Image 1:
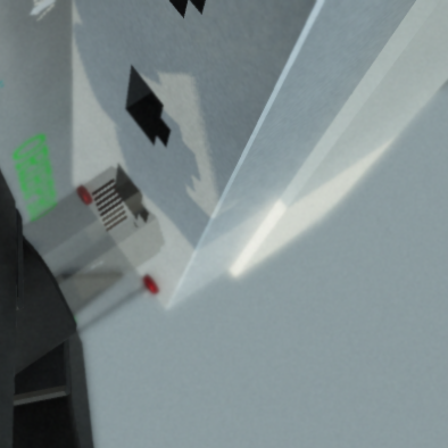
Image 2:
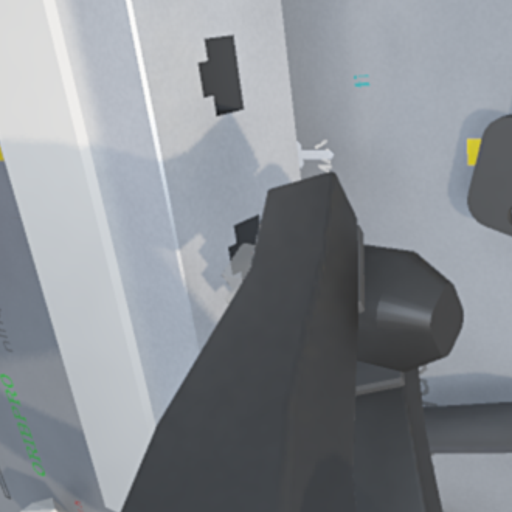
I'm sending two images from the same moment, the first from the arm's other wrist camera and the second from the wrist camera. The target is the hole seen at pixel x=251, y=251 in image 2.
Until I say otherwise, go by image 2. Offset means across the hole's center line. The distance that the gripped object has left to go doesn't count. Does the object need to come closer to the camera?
No.

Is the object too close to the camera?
Yes.

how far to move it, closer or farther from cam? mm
farther, 10.1 mm

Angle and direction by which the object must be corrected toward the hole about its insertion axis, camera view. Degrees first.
30° clockwise

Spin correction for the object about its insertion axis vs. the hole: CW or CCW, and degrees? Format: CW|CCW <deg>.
CW 30

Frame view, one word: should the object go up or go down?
up

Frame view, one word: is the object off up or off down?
down
